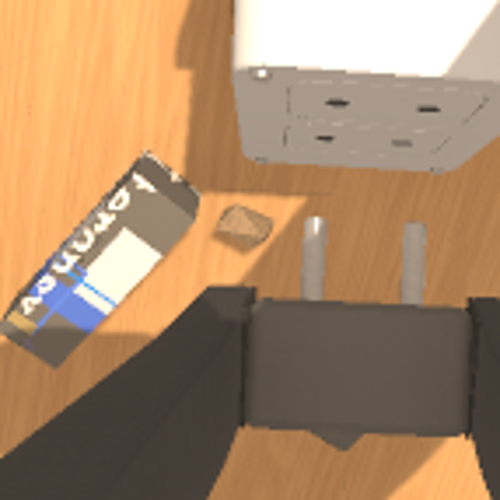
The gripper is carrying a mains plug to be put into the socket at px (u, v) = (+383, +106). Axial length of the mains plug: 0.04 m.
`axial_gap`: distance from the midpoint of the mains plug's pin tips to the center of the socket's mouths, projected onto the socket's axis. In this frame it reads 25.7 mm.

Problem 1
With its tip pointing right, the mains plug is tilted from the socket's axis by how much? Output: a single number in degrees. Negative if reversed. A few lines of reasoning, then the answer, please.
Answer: Tip at (365, 221)
30 mm back along its center line: (357, 378)
If it were straight, that would be at (359, 378)
The difference has a component of 1.5 px left
At about 5.31 px/mm, that's 1.5 / 5.31 = 0.3 mm
Its back end leans asin(0.3 / 30) = 1° that way, so its tip points right
=> 1
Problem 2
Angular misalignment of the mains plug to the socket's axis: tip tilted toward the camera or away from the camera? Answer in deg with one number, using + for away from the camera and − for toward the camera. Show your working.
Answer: If it were straight, the mains plug would be seen about 83° from end-on
It's seen about 79° from end-on
Its back end leans 83 - 79 = 4° toward the camera, so its tip points away from the camera
=> 4
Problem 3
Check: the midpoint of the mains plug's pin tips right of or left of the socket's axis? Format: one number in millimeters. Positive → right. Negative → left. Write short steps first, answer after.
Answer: Tip at (365, 221), socket at (383, 106)
Gap along the axis ≈ 25.7 mm
Pushed straight in, it lands at (370, 88)
Its miss has a component of 13.4 px left
Scale that way ≈ 4.98 px/mm
Offset = 13.4 / 4.98 = 2.7 mm
=> -2.7
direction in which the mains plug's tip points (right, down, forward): [0.05, -0.99, 0.12]
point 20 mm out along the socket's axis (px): (379, 201)
